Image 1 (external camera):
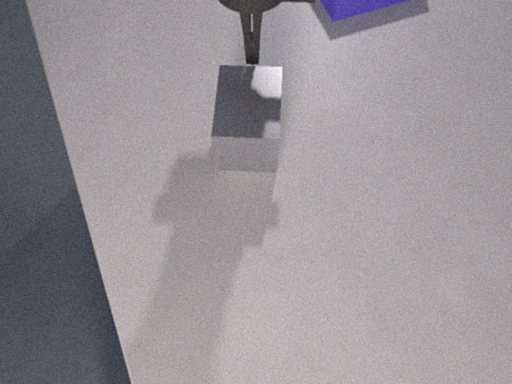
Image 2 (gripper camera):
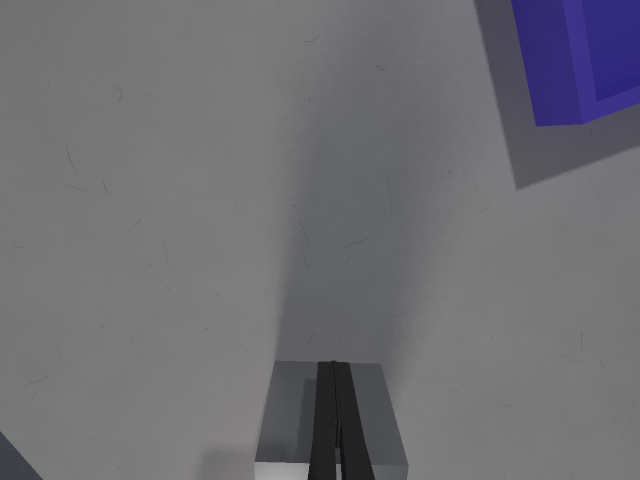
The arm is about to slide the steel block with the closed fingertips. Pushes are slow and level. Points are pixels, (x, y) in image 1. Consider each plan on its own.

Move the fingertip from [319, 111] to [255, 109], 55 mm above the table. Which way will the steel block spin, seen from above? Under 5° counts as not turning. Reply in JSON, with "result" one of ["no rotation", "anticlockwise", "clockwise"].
{"result": "no rotation"}

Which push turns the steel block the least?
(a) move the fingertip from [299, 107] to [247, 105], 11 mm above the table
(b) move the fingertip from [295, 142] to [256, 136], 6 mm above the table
(b)

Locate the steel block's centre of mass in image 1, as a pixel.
[249, 120]

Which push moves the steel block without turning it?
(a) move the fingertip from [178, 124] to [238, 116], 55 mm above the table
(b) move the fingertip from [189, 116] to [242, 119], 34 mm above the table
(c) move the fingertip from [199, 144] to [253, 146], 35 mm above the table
(b)

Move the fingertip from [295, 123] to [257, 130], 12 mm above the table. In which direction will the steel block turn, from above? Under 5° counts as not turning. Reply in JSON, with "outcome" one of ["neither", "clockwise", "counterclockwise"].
{"outcome": "neither"}

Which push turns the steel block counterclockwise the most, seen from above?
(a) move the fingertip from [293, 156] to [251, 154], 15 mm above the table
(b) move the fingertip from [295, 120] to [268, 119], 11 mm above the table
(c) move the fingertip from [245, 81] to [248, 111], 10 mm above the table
(b)

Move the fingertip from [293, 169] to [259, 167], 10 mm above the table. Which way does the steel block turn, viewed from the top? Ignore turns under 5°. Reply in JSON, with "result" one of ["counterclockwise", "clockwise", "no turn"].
{"result": "clockwise"}

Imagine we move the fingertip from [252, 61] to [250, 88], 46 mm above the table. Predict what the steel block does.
It slides along with almost no turn.

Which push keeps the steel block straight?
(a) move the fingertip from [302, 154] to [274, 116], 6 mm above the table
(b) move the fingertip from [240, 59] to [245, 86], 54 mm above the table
(b)
